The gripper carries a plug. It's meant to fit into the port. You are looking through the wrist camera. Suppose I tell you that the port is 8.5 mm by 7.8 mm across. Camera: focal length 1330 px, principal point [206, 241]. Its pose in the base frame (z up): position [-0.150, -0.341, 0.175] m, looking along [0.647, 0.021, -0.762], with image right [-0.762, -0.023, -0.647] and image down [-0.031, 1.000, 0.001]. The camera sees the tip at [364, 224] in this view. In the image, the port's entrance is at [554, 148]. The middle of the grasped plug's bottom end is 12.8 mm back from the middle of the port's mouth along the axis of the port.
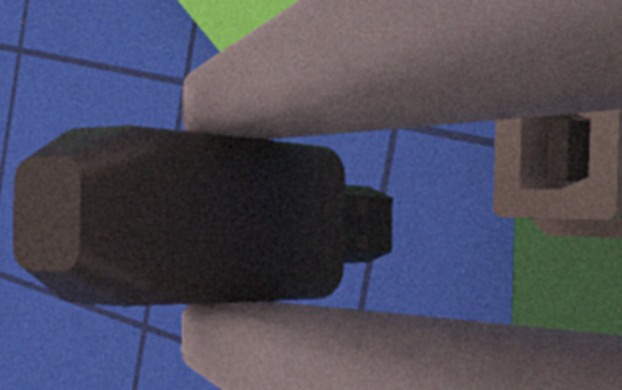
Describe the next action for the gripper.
Move the plug 9.1 mm up in the image and 14.5 mm toward the camera. Then push it straight in.
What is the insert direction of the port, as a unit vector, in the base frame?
[0.00, 0.00, -1.00]
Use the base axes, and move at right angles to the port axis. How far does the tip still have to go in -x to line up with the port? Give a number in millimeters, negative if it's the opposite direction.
15.0
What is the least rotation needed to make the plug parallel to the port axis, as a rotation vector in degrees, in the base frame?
[-1, -1, 0]
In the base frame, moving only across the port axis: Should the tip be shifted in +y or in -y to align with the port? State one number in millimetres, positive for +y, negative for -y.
-8.4
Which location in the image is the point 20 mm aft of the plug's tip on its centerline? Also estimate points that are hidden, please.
[242, 220]
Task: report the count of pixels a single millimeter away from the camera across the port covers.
8.9
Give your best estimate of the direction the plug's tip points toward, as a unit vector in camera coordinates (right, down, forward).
[0.66, 0.01, 0.75]
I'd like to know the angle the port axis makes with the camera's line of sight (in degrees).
26
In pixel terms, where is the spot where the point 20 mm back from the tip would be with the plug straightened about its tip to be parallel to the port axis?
[245, 222]
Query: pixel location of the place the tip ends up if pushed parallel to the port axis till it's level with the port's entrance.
[428, 225]
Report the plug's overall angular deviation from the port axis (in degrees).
1
